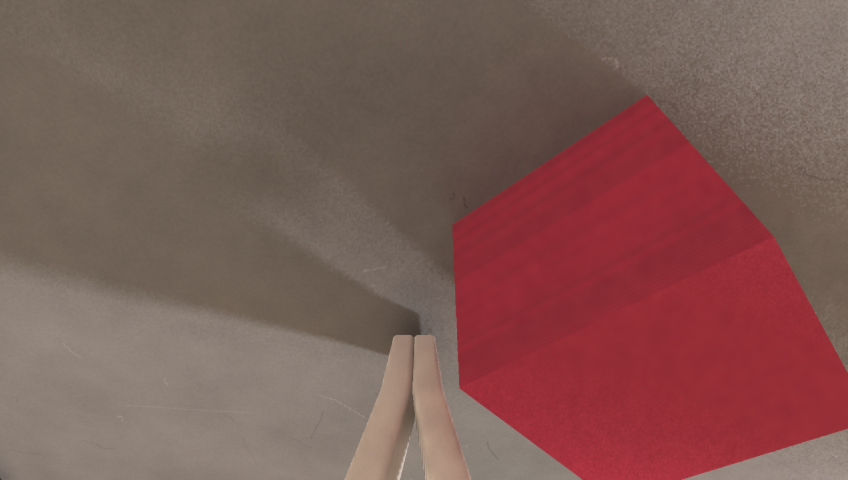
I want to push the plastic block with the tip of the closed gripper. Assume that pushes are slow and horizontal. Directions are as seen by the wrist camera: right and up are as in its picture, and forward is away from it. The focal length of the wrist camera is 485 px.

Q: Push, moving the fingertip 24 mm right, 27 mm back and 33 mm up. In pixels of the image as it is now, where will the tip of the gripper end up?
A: (521, 233)

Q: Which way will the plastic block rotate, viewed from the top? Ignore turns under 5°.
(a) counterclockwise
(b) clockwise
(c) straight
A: b
